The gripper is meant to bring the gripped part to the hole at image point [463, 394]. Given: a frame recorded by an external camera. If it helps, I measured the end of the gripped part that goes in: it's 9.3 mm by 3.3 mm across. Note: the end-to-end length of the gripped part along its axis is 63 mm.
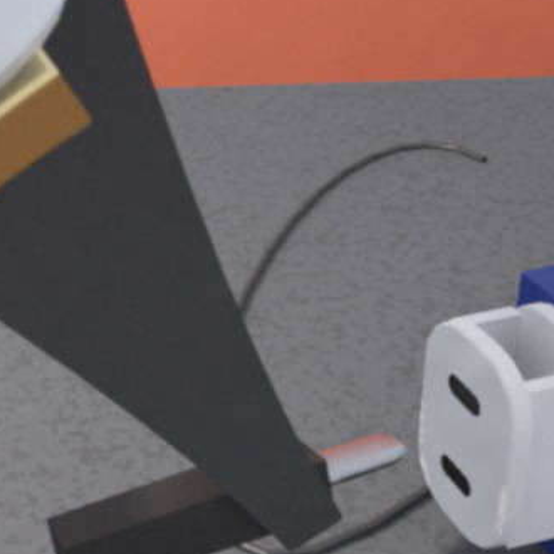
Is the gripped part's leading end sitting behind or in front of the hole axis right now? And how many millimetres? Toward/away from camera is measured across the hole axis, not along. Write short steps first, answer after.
Tip at [396, 444], hole at [463, 394]
Gap along the axis ≈ 17.1 mm
Pushed straight in, it lands at [485, 425]
Its miss has a component of 11.6 px toward the viewer
Scale that way ≈ 2.72 px/mm
Offset = 11.6 / 2.72 = 4.3 mm
=> in front, 4.3 mm

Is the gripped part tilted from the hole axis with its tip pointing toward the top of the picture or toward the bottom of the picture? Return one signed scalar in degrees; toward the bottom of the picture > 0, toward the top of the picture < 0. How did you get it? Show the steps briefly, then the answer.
Tip at [396, 444]
50 mm back along its center line: [133, 533]
If it were straight, that would be at [124, 505]
The difference has a component of 29.2 px toward the bottom of the picture
At about 6.04 px/mm, that's 29.2 / 6.04 = 4.8 mm
Its back end leans asin(4.8 / 50) = 6° that way, so its tip points toward the top of the picture
=> -6

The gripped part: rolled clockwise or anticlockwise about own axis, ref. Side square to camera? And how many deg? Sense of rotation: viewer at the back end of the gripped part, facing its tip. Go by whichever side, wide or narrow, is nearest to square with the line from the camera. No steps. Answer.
clockwise, 30 degrees

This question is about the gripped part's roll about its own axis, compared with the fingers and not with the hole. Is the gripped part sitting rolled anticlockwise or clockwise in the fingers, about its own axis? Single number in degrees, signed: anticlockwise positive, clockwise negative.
15

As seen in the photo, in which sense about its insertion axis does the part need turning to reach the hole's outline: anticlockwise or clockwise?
clockwise

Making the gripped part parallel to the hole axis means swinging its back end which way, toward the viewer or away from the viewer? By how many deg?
away, 1 degree
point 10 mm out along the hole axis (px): [413, 406]
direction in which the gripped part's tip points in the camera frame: [0.95, -0.27, 0.16]
